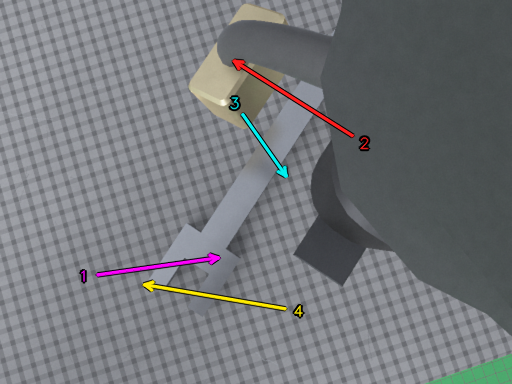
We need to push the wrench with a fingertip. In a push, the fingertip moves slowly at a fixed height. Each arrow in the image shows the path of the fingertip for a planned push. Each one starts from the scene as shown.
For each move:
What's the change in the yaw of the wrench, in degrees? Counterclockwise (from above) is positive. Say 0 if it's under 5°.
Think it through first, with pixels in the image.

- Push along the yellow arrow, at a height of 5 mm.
Center of mass: (263, 165)
Path: (285, 308) to (144, 284)
Looking along the push, its line passes 81 mm left of the center of mass.
Pushing on the left turns it clockwise.
Answer: -17

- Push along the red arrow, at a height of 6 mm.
Center of mass: (263, 165)
Path: (352, 135) to (234, 61)
Looking along the push, its line passes 44 mm right of the center of mass.
Pushing on the right turns it counterclockwise.
Answer: 32

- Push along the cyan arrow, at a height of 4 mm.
Center of mass: (263, 165)
Path: (242, 114) to (285, 175)
Looking along the push, its line passes 7 mm left of the center of mass.
Pushing on the left turns it clockwise.
Answer: -11
